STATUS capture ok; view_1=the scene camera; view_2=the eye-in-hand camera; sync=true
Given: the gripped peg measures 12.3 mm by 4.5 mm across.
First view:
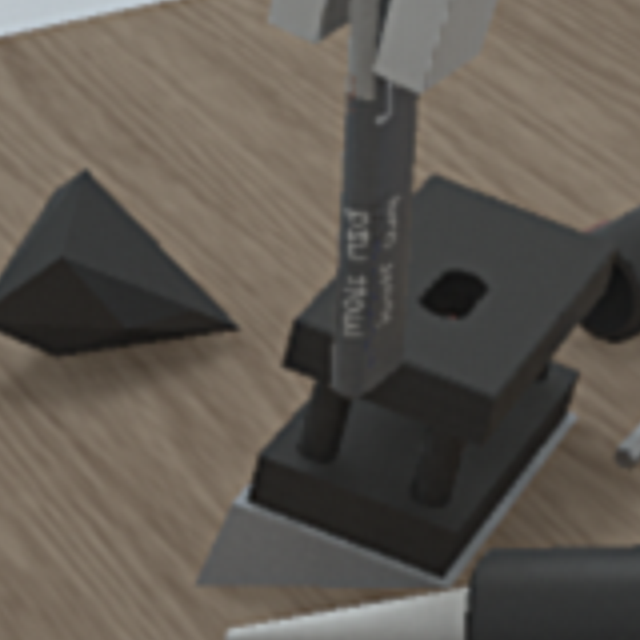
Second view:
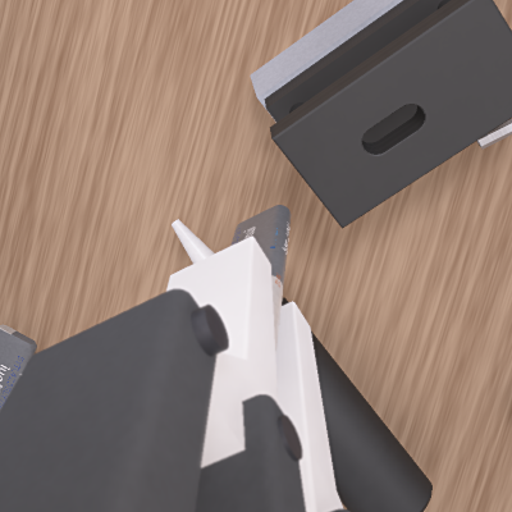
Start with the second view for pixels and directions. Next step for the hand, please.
Tilt the gripped peg's rear end 4 degrees to the right and 10 degrees further from the camera, pivoting on its tip. Twist it 8 degrees anticlockwise, as seen from its rear end. Shift the gripped peg 30.8 mm to the right and 9.6 mm nearer to the camera. Then push it straight in.
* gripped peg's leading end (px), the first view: (366, 378)
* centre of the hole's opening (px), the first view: (455, 293)
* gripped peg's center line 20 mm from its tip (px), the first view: (375, 219)
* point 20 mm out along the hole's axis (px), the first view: (495, 149)
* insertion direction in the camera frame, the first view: [-0.31, 0.82, 0.48]
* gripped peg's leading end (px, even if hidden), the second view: (263, 222)
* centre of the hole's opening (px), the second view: (393, 130)
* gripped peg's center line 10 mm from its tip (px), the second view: (259, 239)
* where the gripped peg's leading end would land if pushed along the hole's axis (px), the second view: (262, 217)
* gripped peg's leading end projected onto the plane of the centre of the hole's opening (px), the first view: (362, 396)
